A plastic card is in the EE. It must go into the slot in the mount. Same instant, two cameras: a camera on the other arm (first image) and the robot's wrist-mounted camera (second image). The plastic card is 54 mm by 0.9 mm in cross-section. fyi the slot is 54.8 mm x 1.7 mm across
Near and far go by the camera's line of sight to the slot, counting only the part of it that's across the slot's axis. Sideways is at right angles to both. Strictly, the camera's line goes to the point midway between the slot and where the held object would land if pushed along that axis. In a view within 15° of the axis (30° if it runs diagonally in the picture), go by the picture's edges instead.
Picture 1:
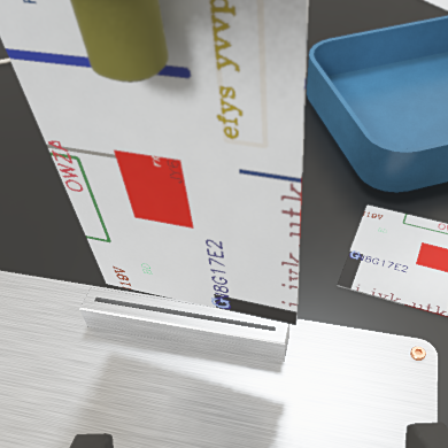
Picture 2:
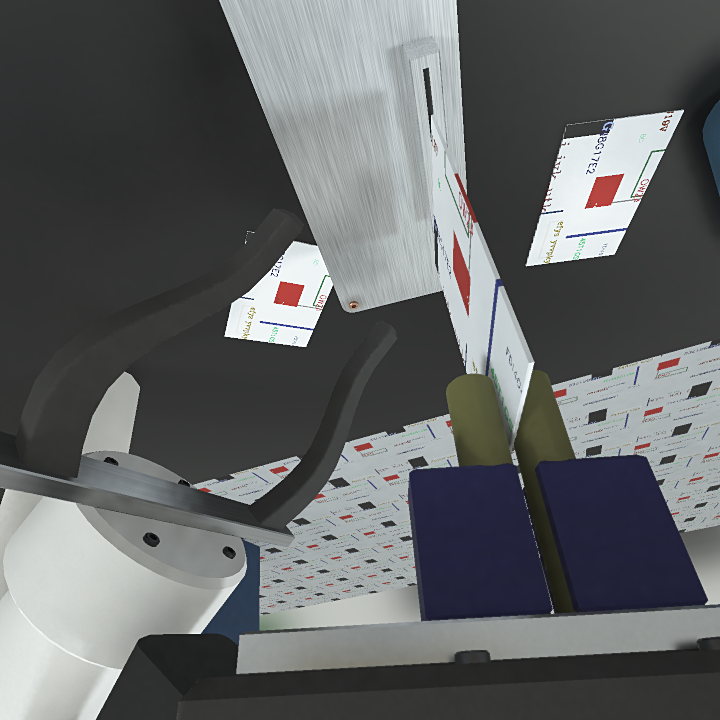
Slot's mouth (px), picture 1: [182, 313]
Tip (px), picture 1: [197, 302]
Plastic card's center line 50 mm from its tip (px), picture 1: [163, 149]
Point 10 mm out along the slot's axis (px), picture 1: [178, 292]
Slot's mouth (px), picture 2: [435, 157]
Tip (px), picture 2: [434, 199]
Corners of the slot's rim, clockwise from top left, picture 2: [423, 71], [429, 70], [445, 222], [440, 223]
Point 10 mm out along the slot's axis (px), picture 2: [442, 175]
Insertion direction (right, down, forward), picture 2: [-0.11, -0.80, 0.59]
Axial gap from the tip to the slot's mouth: 12 mm
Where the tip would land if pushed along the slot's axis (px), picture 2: [427, 178]
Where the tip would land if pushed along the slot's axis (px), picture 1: [201, 327]
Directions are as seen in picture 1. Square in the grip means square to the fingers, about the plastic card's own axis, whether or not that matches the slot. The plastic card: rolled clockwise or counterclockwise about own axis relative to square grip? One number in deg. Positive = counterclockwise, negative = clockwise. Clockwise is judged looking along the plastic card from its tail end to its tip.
5
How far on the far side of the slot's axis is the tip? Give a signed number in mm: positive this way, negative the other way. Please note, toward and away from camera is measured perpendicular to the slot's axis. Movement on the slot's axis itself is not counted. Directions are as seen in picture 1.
-6
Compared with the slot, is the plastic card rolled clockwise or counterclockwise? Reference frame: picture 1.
Clockwise
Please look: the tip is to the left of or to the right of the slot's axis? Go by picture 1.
Right
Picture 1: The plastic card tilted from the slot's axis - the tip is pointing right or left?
Right
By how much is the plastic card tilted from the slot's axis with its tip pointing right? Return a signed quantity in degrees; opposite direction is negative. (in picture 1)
2
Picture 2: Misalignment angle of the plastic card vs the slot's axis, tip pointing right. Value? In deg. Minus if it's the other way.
1
